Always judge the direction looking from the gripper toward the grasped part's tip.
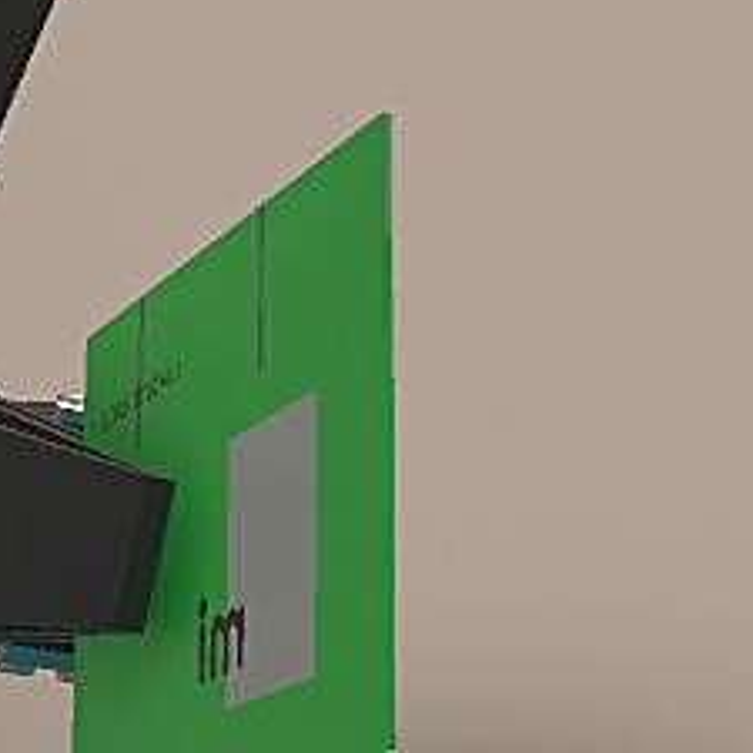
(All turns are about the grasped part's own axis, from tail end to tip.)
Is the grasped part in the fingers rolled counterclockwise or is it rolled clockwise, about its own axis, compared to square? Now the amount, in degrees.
7° clockwise
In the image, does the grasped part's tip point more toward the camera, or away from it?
Toward
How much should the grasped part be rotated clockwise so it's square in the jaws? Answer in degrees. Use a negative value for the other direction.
-7
